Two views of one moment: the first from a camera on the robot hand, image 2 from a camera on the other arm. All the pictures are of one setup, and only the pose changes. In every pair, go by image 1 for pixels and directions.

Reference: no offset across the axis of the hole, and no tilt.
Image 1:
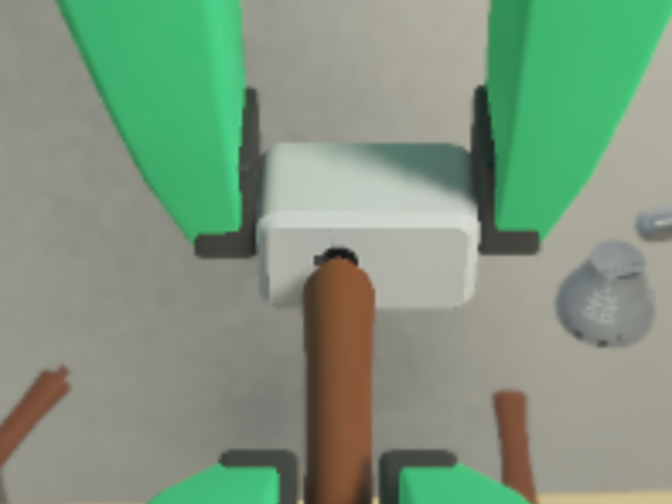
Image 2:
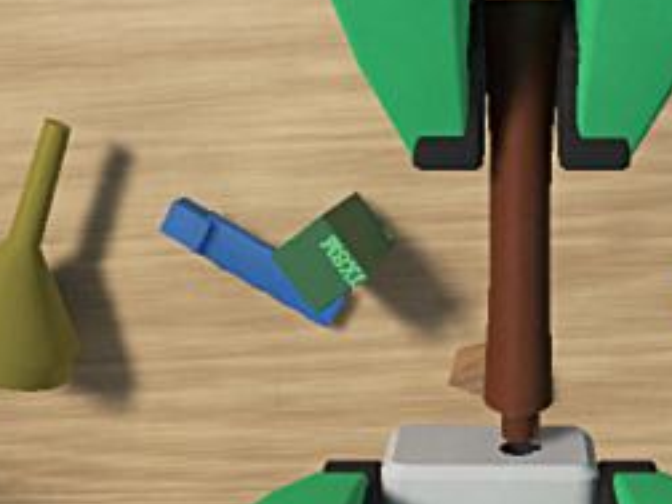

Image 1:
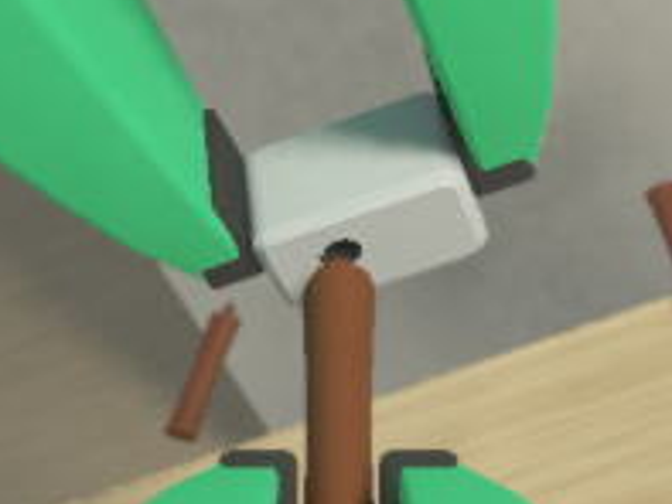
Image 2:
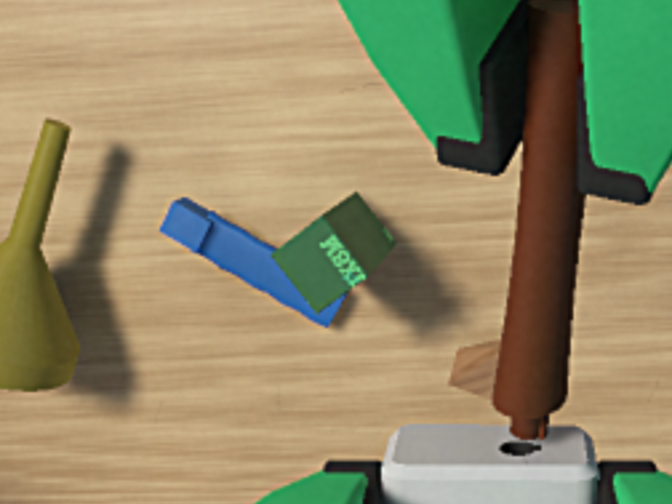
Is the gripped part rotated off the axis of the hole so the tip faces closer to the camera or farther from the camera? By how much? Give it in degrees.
7° farther
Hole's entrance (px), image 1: [342, 252]
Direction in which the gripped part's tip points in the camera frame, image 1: [-0.01, -0.71, 0.71]

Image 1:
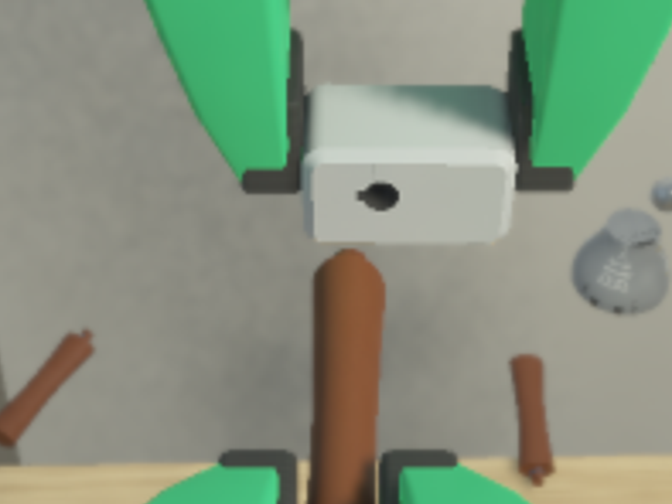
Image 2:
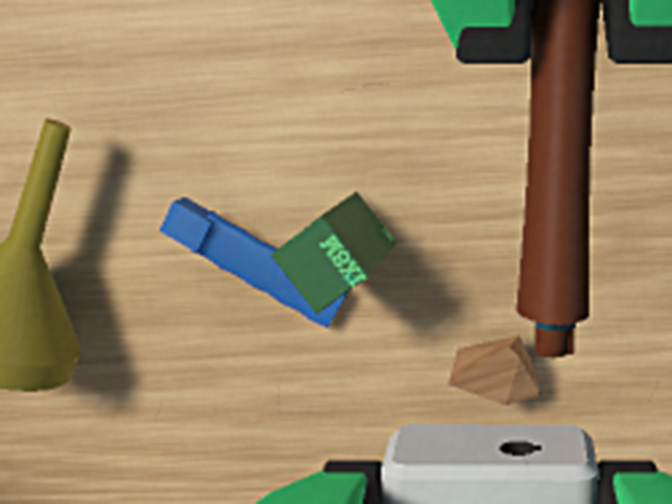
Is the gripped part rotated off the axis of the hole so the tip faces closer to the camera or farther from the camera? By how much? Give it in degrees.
2° closer
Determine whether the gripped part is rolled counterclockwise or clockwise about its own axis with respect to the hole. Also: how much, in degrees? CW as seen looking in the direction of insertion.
5° counterclockwise
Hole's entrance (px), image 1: [380, 196]
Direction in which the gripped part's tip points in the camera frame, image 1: [0.02, -0.74, 0.67]

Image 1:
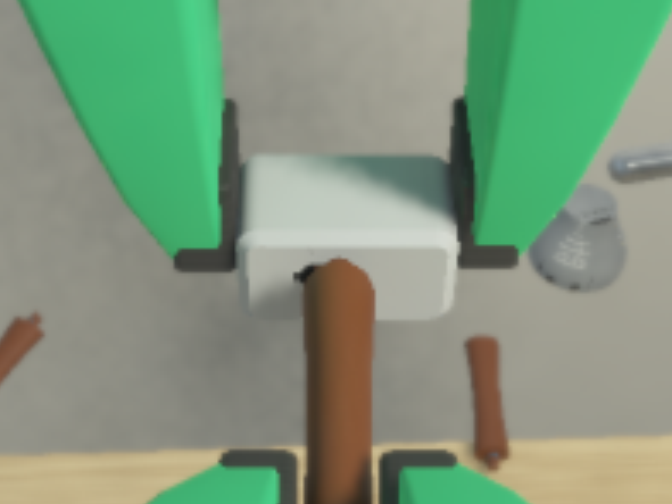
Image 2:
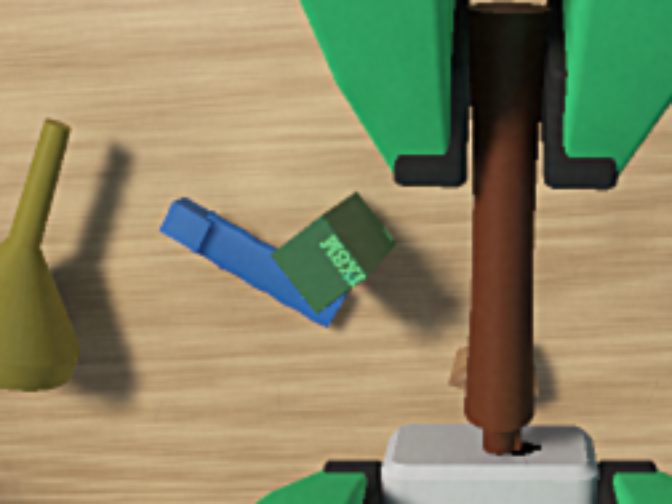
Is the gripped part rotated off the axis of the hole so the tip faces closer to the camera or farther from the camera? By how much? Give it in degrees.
4° farther
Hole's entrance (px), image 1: [318, 276]
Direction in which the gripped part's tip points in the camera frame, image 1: [-0.01, -0.71, 0.71]

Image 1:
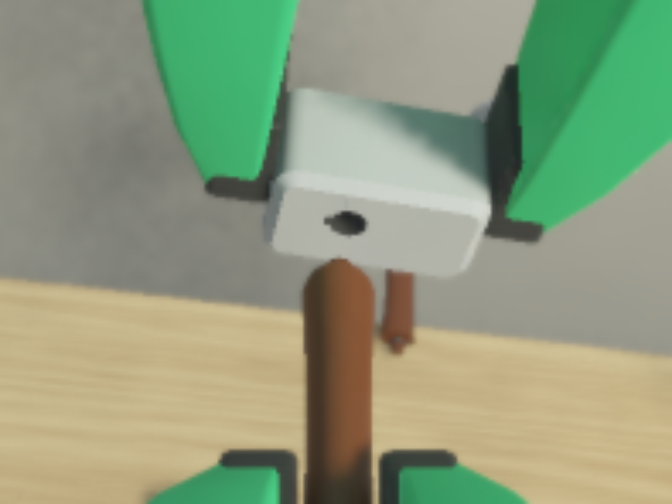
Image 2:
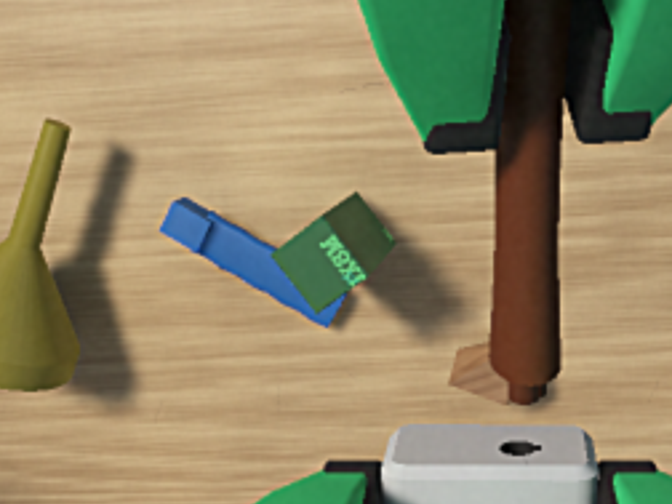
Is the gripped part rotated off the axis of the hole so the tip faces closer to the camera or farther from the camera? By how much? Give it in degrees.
11° farther
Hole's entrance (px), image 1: [348, 223]
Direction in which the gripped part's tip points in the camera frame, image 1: [-0.01, -0.71, 0.71]

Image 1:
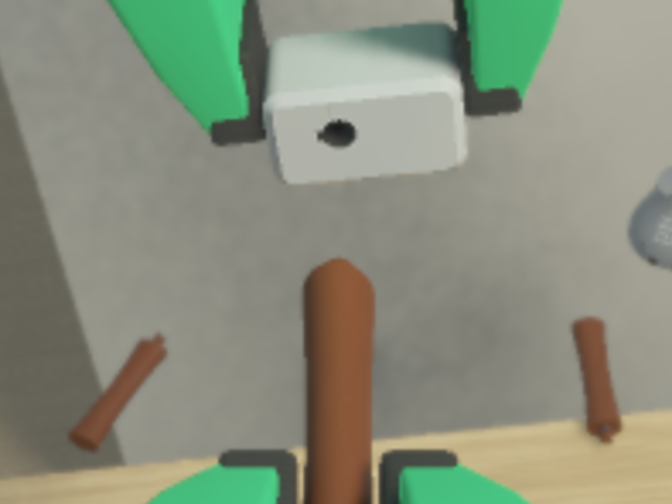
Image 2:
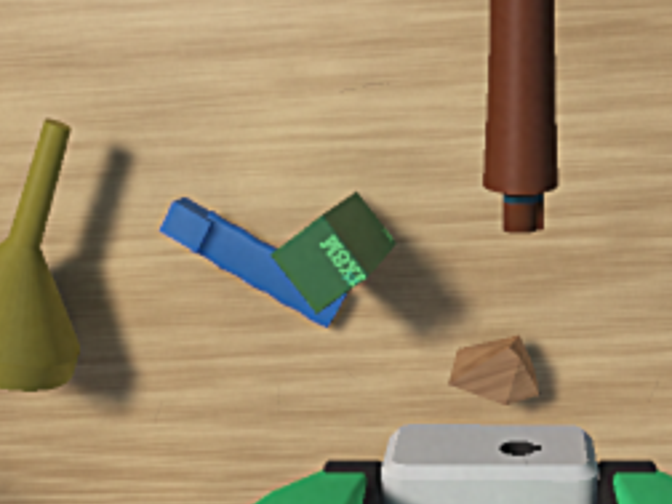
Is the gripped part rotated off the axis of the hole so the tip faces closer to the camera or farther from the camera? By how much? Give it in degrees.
0°
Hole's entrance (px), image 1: [339, 134]
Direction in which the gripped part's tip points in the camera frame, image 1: [-0.01, -0.71, 0.71]
